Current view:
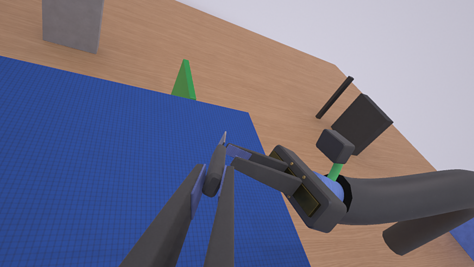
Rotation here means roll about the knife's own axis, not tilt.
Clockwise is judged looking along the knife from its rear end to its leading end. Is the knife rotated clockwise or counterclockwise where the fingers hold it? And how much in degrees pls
Clockwise, 25°
